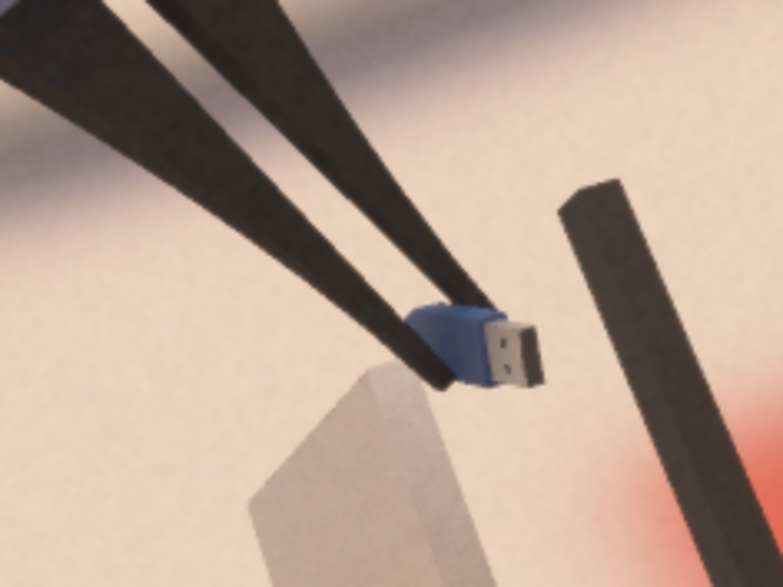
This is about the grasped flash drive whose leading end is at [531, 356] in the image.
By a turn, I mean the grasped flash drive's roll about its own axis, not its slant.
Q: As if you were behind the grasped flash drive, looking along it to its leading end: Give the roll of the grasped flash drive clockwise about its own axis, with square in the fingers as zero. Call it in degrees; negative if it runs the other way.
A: -28
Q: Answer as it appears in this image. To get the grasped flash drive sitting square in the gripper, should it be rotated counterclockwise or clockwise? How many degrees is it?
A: counterclockwise, 28 degrees
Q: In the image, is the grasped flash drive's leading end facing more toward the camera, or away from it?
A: toward
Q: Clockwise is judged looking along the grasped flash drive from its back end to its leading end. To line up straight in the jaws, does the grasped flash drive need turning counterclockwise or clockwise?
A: clockwise
